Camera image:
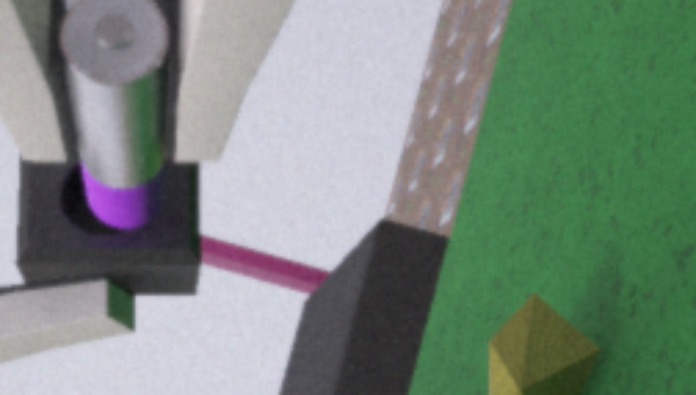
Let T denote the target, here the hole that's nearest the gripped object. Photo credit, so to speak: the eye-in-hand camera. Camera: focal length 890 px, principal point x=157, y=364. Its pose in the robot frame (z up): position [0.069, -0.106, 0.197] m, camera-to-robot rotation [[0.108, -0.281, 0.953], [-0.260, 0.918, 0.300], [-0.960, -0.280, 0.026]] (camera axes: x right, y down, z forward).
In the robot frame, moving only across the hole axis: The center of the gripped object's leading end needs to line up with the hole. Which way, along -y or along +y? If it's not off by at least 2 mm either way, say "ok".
ok
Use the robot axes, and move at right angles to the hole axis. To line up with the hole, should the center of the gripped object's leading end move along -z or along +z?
+z
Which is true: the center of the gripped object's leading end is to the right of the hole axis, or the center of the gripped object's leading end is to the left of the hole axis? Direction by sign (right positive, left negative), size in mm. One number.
+4
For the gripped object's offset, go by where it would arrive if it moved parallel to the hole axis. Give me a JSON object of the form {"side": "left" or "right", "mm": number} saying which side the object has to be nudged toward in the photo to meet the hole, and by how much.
{"side": "left", "mm": 4}
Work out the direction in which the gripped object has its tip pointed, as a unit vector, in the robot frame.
[0.87, 0.50, -0.03]
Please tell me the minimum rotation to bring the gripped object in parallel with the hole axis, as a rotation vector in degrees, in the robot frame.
[0, 0, 0]
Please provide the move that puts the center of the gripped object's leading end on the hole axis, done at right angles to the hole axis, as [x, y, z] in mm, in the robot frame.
[-0.6, 1.3, 4.1]
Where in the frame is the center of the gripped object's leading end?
x=126, y=192
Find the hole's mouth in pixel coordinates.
x=103, y=195
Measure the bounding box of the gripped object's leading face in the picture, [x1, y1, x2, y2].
[88, 156, 164, 228]
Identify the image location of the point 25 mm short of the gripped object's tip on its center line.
x=121, y=127
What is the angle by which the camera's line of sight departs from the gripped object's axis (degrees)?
24°
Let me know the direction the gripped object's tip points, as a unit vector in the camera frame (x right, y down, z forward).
[0.00, 0.22, 0.98]
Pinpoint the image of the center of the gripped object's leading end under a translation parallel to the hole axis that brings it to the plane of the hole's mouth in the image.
x=126, y=193
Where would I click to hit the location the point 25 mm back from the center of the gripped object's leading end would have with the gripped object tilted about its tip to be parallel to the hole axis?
x=121, y=127
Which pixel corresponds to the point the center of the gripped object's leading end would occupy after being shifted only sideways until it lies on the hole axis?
x=102, y=193
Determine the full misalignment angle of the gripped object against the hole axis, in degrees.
0°
